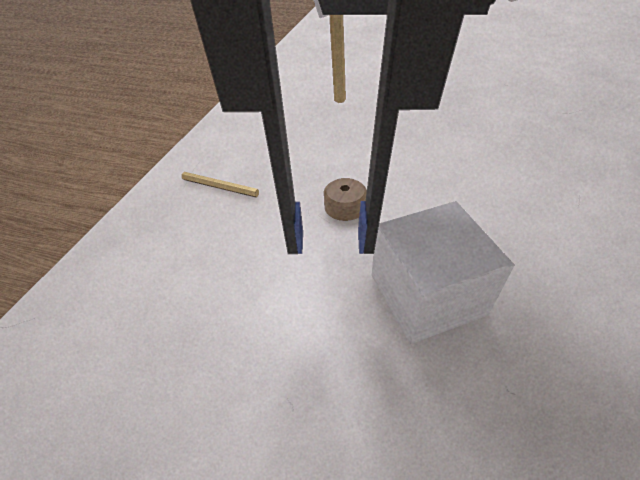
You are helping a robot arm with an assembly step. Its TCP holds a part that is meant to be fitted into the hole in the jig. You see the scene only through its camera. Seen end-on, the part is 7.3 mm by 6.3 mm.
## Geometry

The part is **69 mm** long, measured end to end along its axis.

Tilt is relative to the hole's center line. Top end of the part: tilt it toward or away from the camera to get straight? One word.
away

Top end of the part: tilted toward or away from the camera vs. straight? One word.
toward

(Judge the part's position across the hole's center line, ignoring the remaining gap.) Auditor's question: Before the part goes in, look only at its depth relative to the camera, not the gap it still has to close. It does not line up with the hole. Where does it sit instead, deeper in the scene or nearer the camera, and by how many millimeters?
Deeper in the scene, 3 mm

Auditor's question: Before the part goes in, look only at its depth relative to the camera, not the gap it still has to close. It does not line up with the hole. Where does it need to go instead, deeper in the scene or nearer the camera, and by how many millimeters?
Nearer the camera, 3 mm

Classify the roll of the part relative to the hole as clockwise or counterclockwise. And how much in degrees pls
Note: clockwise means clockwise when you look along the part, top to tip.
Unclear from this view: probably between 9.0° clockwise and 28.0° counterclockwise. A closer look or another angle would help.

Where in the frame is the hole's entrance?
(344, 188)

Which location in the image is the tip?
(340, 100)

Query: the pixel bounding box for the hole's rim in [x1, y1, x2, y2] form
[339, 185, 349, 191]

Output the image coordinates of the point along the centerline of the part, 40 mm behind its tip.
(337, 31)

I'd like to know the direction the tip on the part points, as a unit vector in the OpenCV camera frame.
[0.08, 0.63, 0.77]

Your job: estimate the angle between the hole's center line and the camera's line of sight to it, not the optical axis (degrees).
50.2°

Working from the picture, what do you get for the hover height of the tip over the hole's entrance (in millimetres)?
66 mm

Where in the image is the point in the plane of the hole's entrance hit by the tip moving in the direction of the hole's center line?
(340, 185)

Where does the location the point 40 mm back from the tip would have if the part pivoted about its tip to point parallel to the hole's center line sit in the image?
(339, 29)
